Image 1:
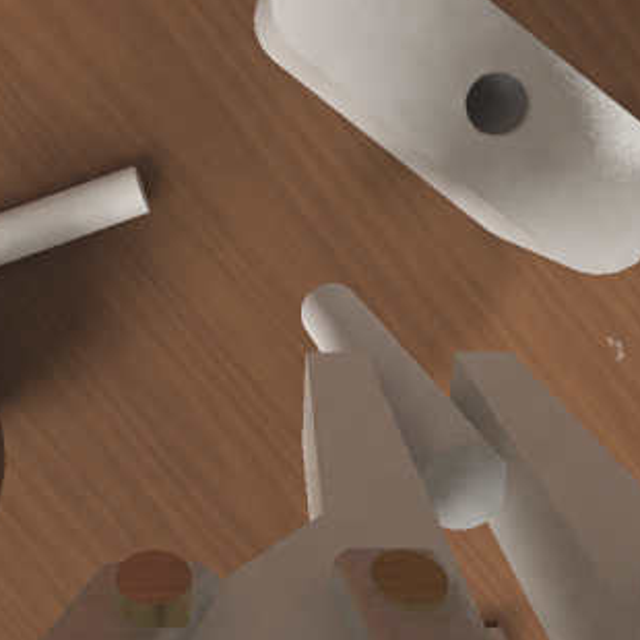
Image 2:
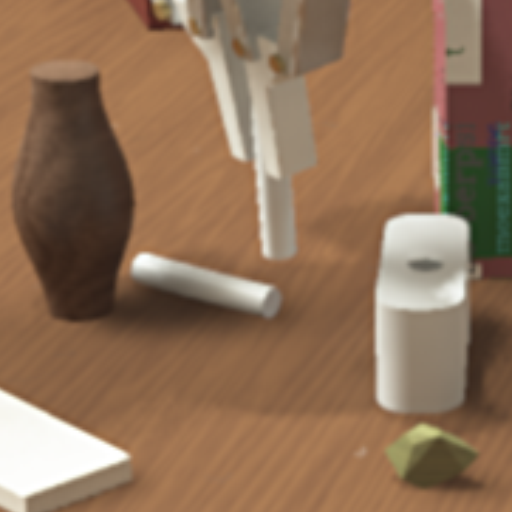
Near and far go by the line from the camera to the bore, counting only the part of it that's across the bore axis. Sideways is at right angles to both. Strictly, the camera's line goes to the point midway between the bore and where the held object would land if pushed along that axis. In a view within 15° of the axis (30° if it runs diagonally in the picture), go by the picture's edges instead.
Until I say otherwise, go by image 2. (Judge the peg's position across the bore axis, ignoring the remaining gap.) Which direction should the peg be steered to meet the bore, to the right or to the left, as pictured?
It should be steered to the right.

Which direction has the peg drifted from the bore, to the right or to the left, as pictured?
It has drifted to the left.

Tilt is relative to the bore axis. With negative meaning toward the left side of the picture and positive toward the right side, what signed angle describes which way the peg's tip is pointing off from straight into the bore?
+2°

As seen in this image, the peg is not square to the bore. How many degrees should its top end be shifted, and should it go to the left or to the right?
2 degrees, to the right

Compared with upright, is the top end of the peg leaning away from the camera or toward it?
toward

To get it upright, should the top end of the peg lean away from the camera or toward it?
away
